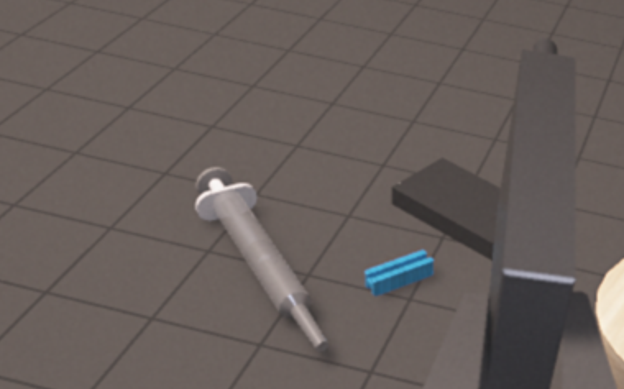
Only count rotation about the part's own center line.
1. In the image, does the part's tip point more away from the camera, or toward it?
Away
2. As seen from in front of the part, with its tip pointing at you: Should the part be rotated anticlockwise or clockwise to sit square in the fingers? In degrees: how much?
Clockwise, 10 deg
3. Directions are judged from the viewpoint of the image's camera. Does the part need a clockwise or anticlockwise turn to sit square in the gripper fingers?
Anticlockwise
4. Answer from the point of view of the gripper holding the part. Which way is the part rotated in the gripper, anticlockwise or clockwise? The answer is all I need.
Clockwise
